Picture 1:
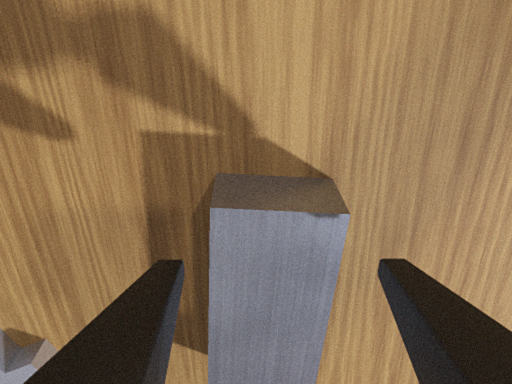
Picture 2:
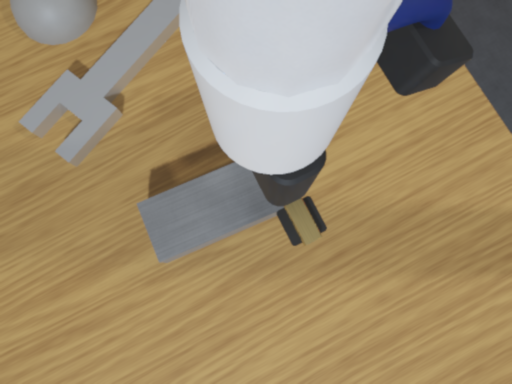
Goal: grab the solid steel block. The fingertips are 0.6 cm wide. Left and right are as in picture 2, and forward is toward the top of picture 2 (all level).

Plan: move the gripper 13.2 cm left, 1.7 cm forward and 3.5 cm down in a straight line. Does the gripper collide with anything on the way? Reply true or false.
true
